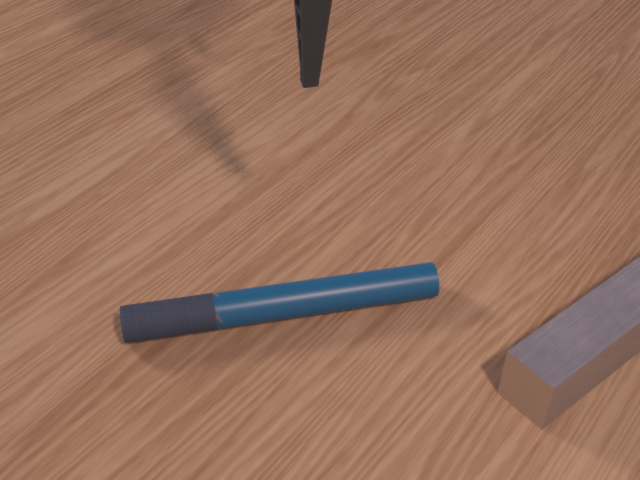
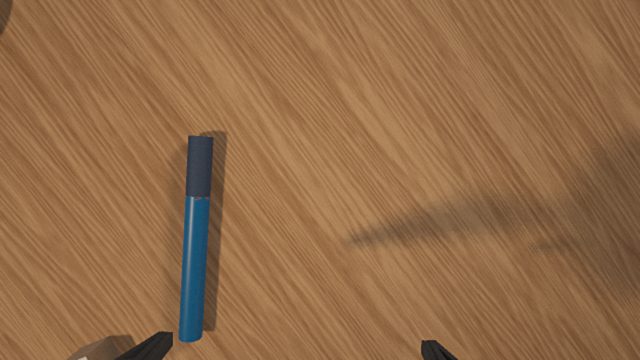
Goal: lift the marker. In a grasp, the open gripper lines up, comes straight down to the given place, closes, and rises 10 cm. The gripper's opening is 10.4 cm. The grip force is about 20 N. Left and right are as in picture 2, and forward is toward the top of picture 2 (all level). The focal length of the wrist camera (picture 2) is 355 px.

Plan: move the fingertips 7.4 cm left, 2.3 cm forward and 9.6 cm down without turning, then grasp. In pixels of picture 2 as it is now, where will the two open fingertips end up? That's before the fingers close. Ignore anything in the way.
(123, 231) and (274, 236)

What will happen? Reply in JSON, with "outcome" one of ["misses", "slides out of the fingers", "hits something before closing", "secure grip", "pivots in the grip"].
{"outcome": "secure grip"}
